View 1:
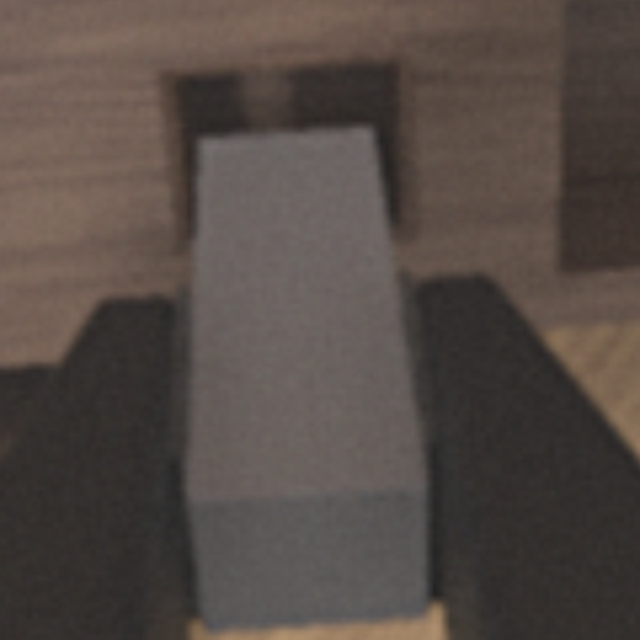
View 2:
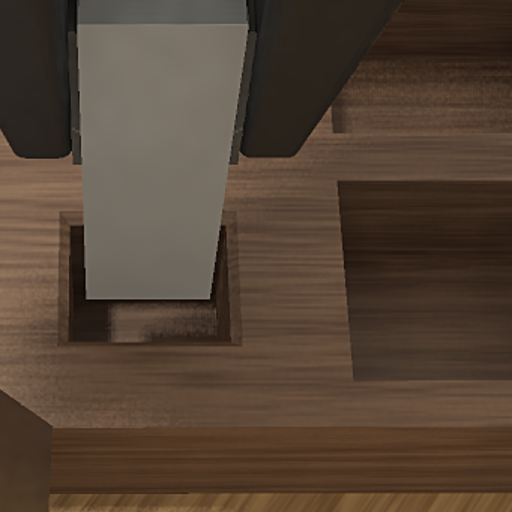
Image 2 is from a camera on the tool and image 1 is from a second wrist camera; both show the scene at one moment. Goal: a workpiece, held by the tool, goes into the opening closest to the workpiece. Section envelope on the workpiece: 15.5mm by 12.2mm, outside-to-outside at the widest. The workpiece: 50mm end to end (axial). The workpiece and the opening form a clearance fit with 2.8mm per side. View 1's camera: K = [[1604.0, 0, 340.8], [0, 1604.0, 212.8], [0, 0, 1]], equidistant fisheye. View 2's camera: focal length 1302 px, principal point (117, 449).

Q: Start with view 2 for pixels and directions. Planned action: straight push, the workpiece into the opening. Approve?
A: Yes. It's lined up and straight, so guide it straight in.
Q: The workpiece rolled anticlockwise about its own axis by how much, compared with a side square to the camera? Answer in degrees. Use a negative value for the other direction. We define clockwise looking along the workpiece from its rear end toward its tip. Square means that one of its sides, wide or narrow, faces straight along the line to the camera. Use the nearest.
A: 3
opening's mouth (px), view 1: (292, 159)
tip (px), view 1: (289, 191)
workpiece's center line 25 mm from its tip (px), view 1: (299, 347)
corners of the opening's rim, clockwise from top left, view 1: (172, 82), (400, 67), (404, 233), (189, 247)
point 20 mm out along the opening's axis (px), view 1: (298, 272)
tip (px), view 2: (147, 257)
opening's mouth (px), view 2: (149, 277)
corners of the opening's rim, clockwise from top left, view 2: (69, 219), (226, 219), (231, 337), (68, 337)
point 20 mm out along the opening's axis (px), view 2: (153, 190)
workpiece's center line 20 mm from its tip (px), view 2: (152, 165)
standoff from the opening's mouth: 5.5 mm
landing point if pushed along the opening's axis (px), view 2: (146, 279)
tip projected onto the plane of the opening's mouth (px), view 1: (288, 163)
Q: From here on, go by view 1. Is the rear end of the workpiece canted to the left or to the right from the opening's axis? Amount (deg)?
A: 0°
